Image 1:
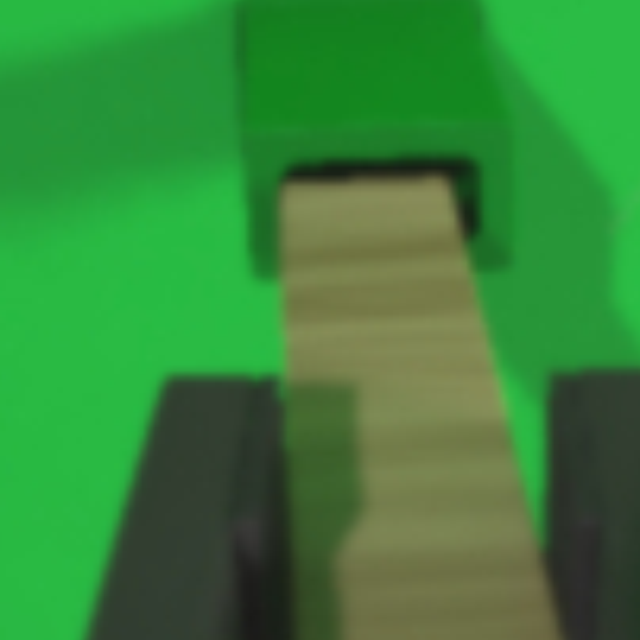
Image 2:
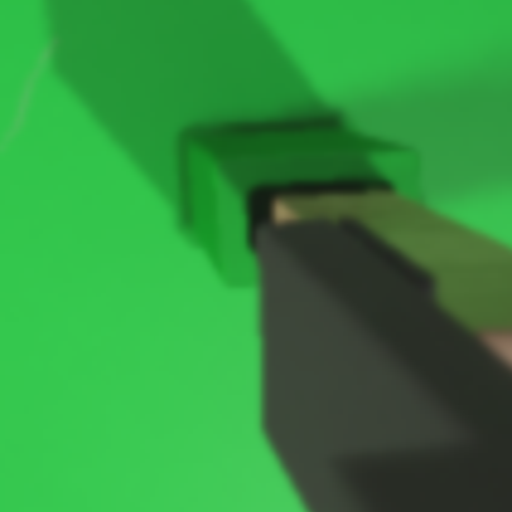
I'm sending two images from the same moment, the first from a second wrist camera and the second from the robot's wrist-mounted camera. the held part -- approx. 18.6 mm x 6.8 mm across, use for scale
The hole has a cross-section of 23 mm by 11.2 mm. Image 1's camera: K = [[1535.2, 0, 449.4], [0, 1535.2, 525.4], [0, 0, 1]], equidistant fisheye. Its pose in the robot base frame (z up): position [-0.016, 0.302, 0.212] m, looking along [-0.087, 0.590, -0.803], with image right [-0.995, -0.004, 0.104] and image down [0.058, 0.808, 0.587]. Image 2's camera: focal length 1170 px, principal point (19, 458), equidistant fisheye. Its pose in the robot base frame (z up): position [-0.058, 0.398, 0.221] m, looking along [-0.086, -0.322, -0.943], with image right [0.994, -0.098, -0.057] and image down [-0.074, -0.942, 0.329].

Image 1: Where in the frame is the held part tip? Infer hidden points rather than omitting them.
(364, 207)
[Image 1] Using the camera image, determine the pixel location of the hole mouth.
(381, 202)
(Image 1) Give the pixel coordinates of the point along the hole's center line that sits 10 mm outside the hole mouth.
(387, 240)
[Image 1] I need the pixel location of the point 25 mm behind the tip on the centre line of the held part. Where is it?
(378, 310)
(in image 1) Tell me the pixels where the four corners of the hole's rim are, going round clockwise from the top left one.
(278, 162), (483, 153), (481, 242), (282, 252)
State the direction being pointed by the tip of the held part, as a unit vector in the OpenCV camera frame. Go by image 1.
[-0.10, -0.59, 0.80]
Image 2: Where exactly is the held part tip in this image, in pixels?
(337, 218)
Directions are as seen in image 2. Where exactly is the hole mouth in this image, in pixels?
(322, 218)
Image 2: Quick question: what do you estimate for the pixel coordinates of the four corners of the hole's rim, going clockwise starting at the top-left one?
(243, 184), (396, 176), (398, 251), (247, 260)
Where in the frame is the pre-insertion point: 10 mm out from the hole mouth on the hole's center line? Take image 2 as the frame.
(336, 227)
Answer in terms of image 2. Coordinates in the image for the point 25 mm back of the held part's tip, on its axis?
(378, 245)
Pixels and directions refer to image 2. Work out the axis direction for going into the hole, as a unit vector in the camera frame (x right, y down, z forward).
[0.06, -0.33, 0.94]
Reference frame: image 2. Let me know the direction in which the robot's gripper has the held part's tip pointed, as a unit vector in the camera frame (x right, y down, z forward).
[0.06, -0.33, 0.94]
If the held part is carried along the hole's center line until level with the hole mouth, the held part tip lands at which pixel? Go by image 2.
(335, 217)
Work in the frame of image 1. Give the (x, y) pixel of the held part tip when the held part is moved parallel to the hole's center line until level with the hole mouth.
(363, 203)
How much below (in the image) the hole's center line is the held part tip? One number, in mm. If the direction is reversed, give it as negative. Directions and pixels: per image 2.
0
